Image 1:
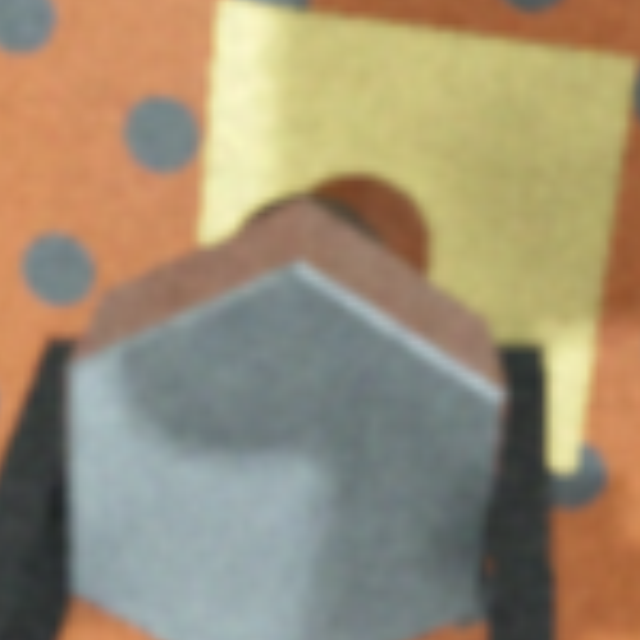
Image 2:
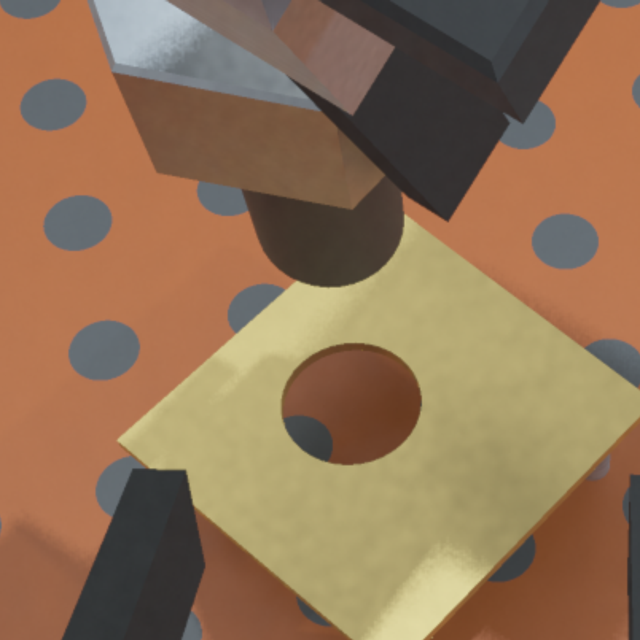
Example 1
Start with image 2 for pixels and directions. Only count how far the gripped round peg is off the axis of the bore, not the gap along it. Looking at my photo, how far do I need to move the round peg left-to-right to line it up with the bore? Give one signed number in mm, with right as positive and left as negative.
-2.6 mm
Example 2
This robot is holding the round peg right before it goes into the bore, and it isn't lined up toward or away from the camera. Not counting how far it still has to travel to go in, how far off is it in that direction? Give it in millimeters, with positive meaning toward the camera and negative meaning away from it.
-2.0 mm
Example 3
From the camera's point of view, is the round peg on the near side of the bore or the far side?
The far side.
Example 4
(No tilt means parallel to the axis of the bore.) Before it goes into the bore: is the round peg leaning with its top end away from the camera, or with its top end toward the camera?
toward
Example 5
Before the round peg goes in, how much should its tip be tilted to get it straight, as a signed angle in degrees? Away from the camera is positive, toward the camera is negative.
-11°
